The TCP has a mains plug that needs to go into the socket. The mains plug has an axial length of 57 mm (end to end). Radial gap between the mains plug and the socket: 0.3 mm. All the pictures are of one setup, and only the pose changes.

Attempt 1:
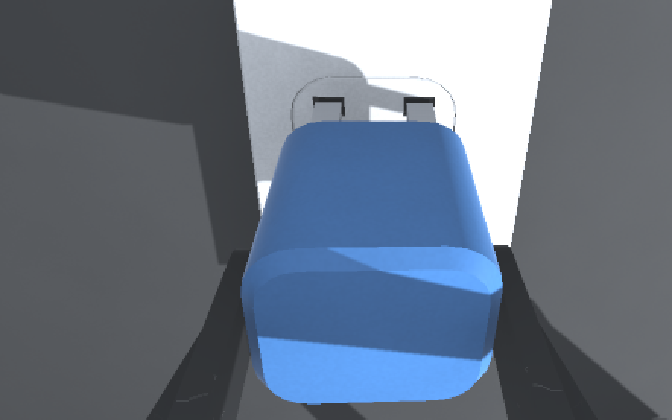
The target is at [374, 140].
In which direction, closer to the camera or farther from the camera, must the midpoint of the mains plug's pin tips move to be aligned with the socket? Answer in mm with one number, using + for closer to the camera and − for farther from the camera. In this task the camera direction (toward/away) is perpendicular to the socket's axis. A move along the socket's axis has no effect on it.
0
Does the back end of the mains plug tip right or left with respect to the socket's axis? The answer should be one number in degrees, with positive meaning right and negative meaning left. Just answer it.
0.0
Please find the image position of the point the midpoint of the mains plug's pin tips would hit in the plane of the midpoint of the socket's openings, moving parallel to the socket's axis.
[374, 140]
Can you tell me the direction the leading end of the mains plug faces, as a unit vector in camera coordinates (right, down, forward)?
[-0.05, -0.47, 0.88]

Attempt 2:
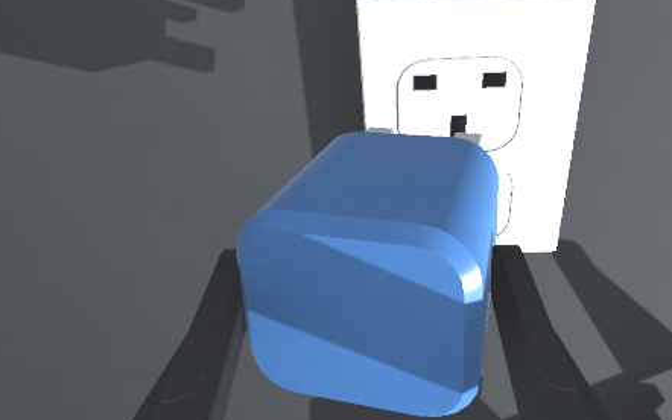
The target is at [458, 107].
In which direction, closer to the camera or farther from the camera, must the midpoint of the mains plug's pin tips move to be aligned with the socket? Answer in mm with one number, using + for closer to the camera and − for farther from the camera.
-6
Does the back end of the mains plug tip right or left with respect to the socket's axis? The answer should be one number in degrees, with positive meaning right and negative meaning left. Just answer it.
-13.5
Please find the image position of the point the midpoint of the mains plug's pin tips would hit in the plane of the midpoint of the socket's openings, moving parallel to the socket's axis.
[414, 102]
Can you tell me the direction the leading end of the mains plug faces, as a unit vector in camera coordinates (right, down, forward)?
[0.24, -0.28, 0.93]

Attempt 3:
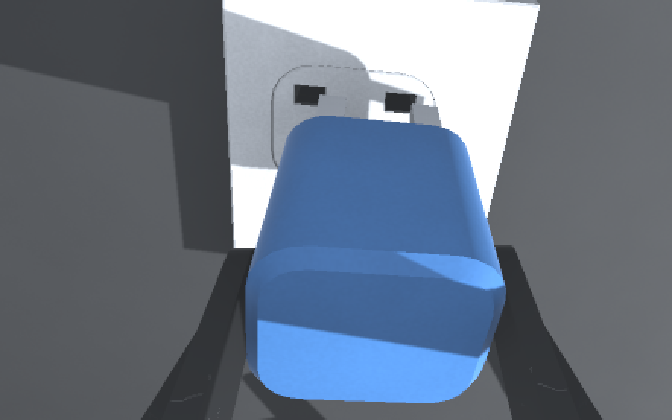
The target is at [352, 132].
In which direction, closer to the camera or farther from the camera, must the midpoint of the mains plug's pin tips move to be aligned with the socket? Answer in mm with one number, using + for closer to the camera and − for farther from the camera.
0
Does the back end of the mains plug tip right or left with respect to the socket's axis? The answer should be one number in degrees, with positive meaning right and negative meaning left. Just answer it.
-0.1
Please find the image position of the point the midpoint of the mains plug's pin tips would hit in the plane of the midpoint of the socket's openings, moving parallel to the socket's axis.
[374, 134]
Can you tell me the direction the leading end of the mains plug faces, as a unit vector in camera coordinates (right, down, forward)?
[-0.05, -0.49, 0.87]
